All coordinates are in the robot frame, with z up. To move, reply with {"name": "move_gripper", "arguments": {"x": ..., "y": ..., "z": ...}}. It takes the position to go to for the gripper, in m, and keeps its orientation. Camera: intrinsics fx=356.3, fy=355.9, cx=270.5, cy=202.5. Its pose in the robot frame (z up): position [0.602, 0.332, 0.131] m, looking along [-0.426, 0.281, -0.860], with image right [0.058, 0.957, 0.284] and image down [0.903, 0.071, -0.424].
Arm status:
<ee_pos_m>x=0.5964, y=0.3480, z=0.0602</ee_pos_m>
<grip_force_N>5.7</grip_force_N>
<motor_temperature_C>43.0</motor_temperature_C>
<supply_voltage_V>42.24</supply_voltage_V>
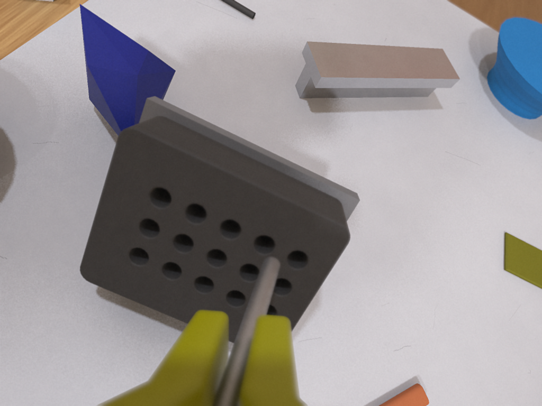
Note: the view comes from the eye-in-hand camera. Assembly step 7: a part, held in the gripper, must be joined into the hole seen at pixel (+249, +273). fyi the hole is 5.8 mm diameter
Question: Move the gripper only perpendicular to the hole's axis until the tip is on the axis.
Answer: {"name": "move_gripper", "arguments": {"x": 0.6011, "y": 0.3429, "z": 0.0521}}
